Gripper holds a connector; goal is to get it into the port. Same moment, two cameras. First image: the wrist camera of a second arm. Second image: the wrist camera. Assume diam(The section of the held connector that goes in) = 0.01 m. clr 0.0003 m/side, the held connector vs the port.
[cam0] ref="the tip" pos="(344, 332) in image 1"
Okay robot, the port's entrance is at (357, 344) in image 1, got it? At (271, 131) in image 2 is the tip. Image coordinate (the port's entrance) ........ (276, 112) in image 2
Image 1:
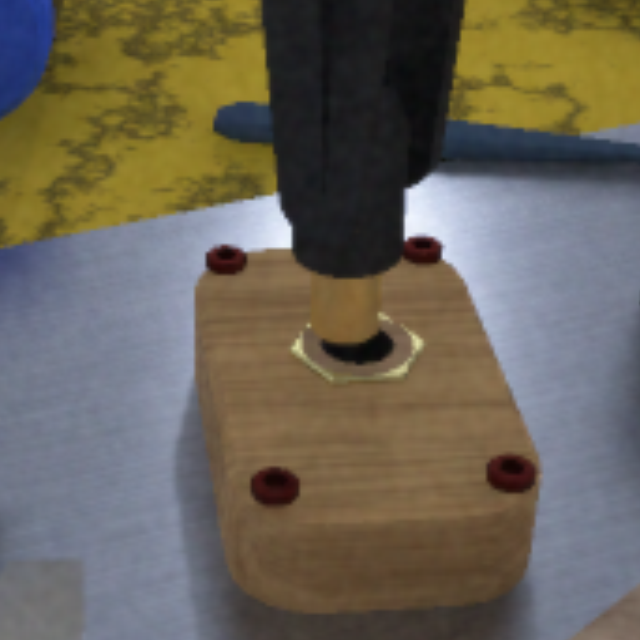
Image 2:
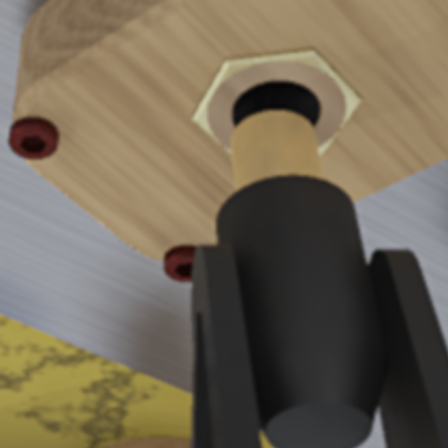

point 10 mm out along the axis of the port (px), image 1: (361, 284)
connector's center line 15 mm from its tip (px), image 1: (347, 243)
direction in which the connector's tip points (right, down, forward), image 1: [0.05, 0.80, 0.59]
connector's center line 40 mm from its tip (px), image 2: (318, 429)
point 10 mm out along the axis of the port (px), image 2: (283, 173)
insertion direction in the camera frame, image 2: [0.07, -0.68, 0.73]
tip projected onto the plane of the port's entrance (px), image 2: (270, 126)
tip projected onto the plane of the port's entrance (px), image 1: (344, 337)

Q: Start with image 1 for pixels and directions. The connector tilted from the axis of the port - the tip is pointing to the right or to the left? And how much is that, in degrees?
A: right, 1°

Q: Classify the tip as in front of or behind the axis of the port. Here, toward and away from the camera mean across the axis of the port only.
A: behind

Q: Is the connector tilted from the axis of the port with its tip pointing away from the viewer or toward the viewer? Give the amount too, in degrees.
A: away, 1°

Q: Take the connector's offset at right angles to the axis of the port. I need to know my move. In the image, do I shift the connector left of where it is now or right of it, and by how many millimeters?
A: Right of it, 2 mm

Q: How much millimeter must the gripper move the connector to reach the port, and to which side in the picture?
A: 2 mm to the right

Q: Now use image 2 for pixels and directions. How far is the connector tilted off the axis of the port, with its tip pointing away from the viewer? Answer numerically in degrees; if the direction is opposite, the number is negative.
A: -1

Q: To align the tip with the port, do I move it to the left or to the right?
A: right
